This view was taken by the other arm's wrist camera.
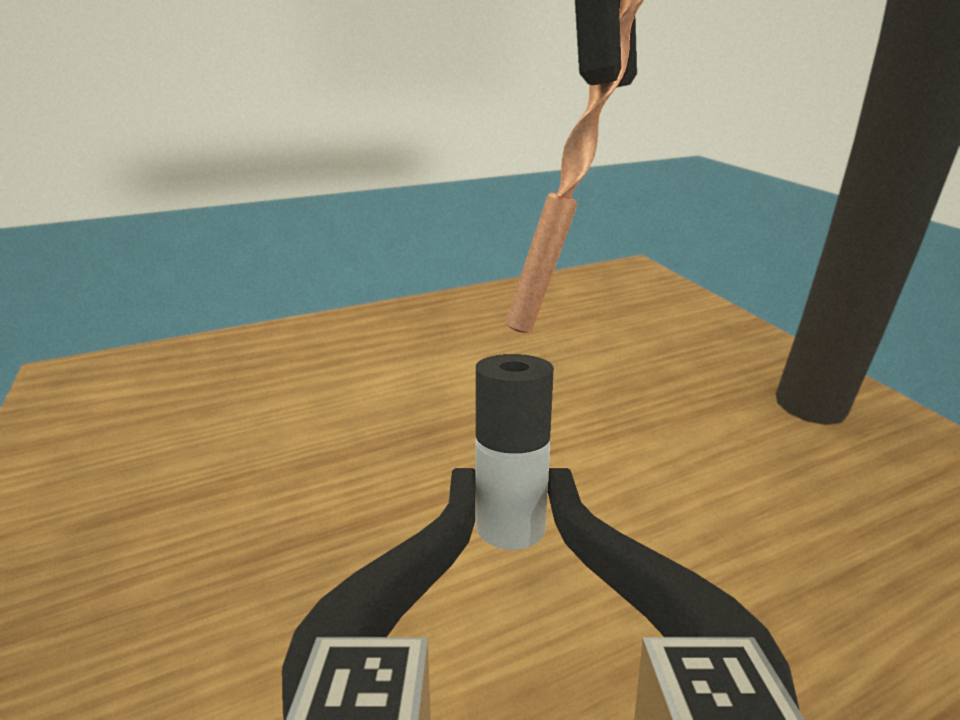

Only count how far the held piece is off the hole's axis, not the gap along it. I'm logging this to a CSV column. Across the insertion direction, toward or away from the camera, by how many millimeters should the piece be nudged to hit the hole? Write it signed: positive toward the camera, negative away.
1.3
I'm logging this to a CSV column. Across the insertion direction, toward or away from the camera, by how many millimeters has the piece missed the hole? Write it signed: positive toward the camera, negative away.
-1.3
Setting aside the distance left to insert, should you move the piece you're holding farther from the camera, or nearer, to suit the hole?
Nearer
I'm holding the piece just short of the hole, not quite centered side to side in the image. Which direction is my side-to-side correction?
Leftward.
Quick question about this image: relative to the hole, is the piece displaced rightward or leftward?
It's displaced rightward.
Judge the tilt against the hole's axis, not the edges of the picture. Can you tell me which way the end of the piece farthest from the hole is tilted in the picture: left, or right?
Right
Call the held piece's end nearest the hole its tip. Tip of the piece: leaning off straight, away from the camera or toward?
Away
